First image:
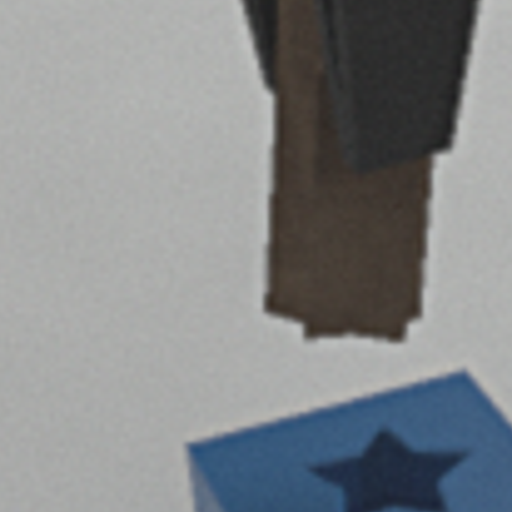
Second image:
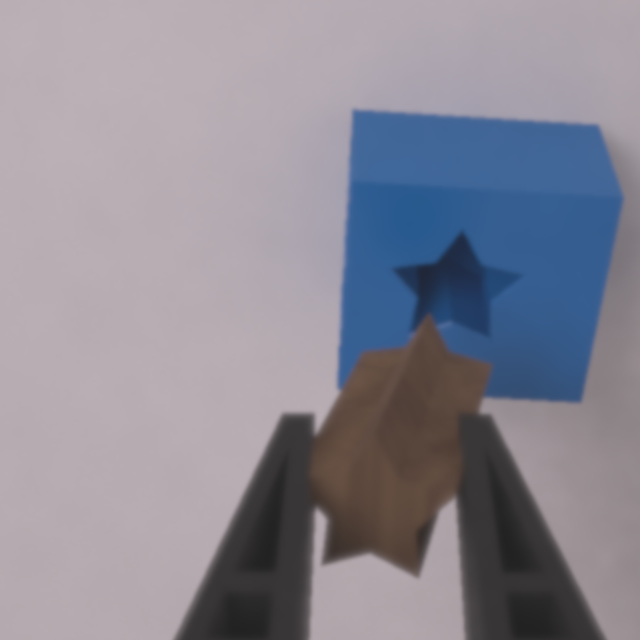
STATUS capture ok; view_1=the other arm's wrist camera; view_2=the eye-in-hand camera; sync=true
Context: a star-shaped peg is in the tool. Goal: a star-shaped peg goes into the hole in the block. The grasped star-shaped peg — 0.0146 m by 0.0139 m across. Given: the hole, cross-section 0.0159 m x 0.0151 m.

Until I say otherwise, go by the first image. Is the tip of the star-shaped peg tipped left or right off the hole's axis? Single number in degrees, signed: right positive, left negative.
-8
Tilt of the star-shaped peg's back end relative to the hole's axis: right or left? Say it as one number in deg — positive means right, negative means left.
8
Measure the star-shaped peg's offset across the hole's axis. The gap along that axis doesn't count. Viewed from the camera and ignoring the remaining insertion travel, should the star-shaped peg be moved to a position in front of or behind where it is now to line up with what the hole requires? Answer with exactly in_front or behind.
in_front
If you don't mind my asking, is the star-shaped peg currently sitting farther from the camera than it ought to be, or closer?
farther
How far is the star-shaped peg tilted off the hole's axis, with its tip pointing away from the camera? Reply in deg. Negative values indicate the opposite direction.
-16
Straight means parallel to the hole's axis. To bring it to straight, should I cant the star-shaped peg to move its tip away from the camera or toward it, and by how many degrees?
Tip away from the camera, 16°
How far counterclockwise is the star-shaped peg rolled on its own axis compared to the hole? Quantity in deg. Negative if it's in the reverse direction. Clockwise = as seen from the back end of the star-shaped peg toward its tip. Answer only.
4
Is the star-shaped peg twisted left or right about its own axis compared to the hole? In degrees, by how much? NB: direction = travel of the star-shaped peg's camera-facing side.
Right, 4°
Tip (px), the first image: (346, 323)
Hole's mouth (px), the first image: (388, 475)
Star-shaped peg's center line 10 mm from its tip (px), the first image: (353, 214)
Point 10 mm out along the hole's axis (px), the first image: (383, 387)
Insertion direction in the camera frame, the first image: [0.02, 0.78, 0.62]
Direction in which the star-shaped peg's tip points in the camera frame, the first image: [-0.09, 0.92, 0.37]
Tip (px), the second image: (426, 377)
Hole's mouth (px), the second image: (455, 291)
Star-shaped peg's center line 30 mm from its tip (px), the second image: (372, 508)
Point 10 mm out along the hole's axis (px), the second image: (460, 339)
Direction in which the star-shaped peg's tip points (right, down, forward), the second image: [0.19, -0.35, 0.92]
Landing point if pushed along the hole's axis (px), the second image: (422, 301)
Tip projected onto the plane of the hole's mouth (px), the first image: (356, 458)
